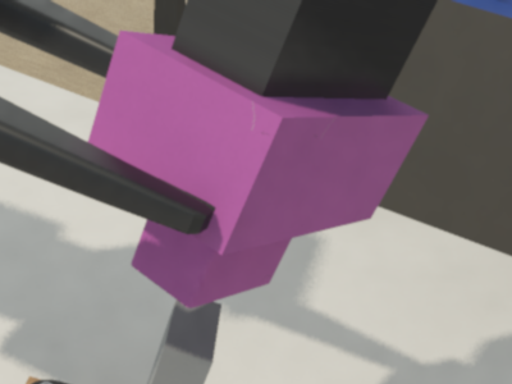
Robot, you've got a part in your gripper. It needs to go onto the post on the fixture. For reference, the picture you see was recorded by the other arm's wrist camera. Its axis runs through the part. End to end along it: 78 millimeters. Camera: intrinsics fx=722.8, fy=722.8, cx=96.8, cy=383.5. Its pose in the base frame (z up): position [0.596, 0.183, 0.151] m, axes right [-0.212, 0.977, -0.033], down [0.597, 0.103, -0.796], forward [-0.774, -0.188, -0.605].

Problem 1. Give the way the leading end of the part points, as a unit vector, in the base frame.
[0.07, -0.31, -0.95]
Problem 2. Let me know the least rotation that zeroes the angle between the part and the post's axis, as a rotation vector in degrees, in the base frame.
[4, 4, -1]
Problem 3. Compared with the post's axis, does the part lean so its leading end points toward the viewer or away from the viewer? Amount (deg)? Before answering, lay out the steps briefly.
If it were straight, the part would be seen about 61° from end-on
It's seen about 66° from end-on
Its back end leans 66 - 61 = 5° away from the viewer, so its leading end points toward the viewer
=> toward, 5°
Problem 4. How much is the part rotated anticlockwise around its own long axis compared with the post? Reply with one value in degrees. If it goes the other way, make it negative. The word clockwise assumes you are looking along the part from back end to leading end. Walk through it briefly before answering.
Across its leading end, its midline runs from x=173, y=254 to x=233, y=296
Matched to the post, that would run from x=164, y=260 to x=240, y=288
So it's rolled about 34° clockwise
=> -34
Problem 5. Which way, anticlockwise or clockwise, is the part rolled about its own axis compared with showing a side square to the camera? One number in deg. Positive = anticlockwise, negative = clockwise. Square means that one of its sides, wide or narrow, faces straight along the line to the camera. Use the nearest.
-28
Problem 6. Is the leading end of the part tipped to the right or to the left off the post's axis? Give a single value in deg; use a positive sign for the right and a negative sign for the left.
-3
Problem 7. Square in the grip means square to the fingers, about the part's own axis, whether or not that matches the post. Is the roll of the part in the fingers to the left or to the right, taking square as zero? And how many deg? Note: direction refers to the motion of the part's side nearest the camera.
left, 17°
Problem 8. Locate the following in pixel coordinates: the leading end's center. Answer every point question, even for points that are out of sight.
x=202, y=274
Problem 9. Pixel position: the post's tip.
x=194, y=324
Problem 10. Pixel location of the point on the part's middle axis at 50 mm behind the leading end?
x=305, y=37
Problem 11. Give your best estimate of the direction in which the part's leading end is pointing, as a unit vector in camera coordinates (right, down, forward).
[-0.28, 0.77, 0.58]
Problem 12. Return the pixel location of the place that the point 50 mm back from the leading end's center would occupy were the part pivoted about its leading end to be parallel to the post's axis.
x=287, y=35
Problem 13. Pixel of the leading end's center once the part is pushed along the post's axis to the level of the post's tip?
x=186, y=319
